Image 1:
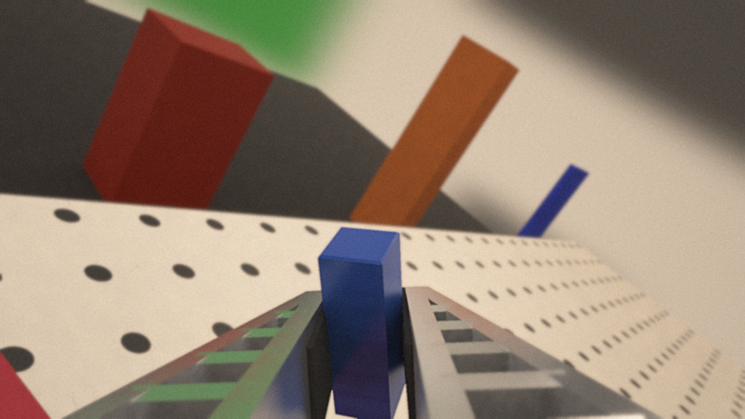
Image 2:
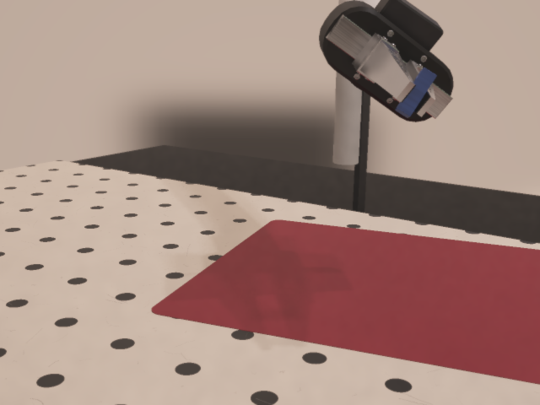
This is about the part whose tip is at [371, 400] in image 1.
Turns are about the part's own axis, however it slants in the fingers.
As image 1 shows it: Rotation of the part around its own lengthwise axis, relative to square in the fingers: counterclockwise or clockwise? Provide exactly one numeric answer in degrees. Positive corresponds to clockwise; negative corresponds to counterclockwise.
+17
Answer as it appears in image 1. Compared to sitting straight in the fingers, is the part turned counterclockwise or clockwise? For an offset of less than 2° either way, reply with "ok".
Clockwise
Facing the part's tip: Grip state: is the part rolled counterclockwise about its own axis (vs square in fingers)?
Yes
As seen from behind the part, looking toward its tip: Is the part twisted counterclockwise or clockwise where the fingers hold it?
Clockwise
